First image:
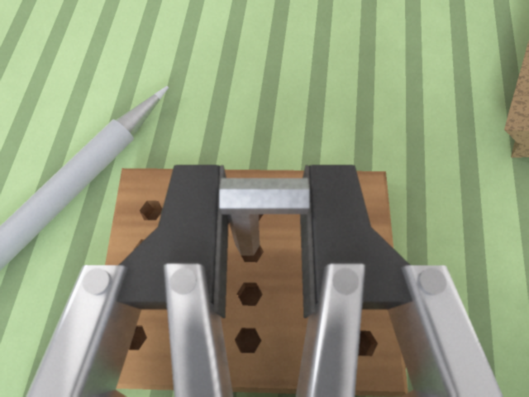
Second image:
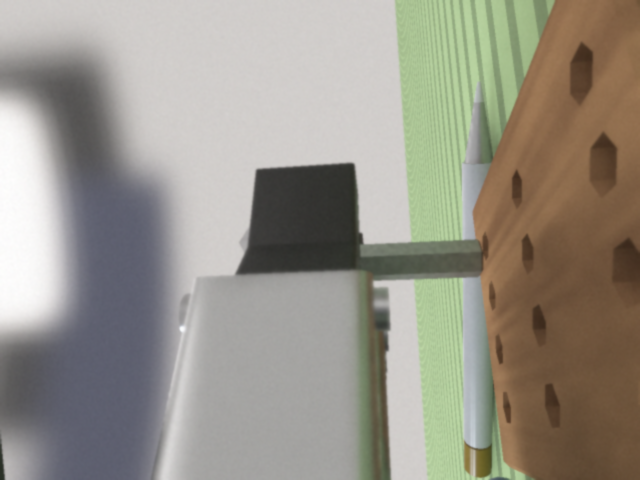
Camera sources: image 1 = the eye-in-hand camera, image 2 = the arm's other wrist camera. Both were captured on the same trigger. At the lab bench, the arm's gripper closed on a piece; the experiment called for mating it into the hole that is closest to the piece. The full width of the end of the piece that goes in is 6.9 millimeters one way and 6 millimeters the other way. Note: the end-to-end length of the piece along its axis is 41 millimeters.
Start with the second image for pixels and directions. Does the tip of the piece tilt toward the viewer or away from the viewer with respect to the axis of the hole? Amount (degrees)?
1 deg away

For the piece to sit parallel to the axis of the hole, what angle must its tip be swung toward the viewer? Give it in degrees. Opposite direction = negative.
+1

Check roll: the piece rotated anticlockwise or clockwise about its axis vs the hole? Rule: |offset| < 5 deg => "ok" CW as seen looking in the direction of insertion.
ok

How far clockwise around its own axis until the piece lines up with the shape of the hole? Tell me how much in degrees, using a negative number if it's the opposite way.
+1
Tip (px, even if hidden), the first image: (247, 245)
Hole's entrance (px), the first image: (251, 251)
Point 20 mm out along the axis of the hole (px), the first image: (247, 232)
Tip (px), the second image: (480, 258)
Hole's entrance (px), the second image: (527, 254)
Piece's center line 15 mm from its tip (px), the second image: (395, 261)
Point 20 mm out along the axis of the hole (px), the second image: (411, 259)
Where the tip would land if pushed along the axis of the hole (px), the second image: (526, 256)
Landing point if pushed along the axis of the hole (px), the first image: (249, 251)

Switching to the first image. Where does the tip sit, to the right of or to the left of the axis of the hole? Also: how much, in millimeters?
0.6 mm left

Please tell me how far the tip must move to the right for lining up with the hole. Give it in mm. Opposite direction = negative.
+0.6
